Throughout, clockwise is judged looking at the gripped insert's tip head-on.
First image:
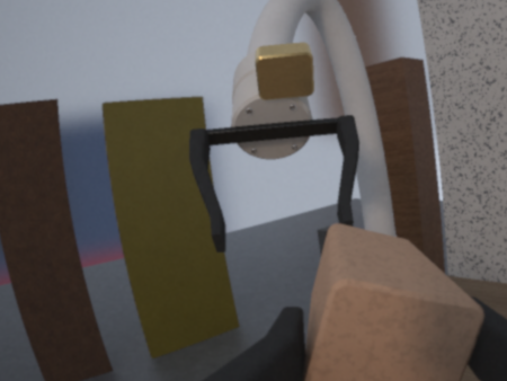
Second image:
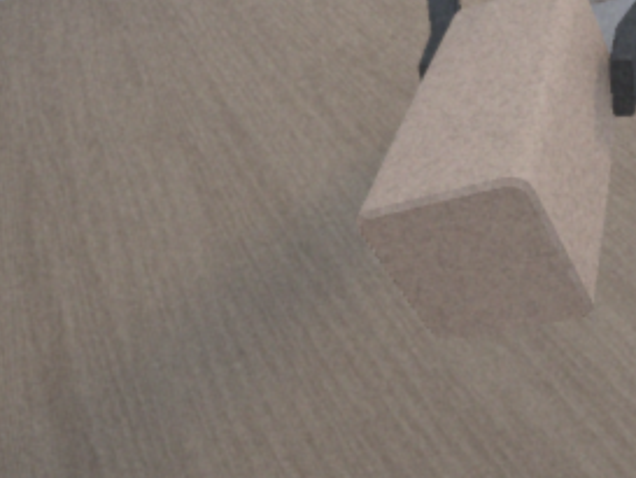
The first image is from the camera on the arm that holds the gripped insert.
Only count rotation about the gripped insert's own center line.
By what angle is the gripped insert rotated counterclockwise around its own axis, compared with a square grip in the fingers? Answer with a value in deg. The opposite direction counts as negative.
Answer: 16
